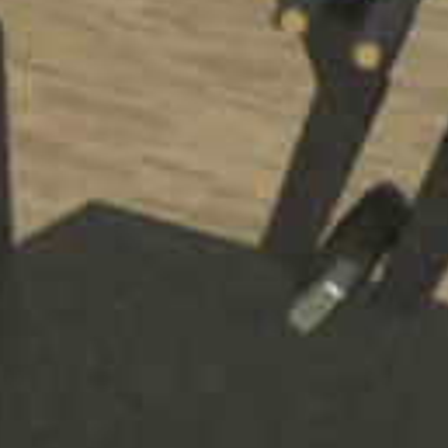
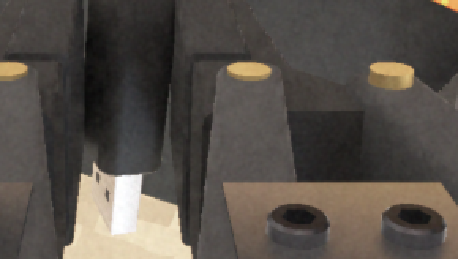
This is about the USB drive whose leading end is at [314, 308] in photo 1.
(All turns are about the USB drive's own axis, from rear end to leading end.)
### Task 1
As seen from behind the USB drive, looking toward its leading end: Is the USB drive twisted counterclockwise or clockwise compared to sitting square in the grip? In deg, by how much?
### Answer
counterclockwise, 18°
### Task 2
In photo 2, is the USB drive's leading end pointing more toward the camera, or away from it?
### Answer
away
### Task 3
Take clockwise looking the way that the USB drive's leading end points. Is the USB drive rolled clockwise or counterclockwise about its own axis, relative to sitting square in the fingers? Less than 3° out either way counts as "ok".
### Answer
counterclockwise
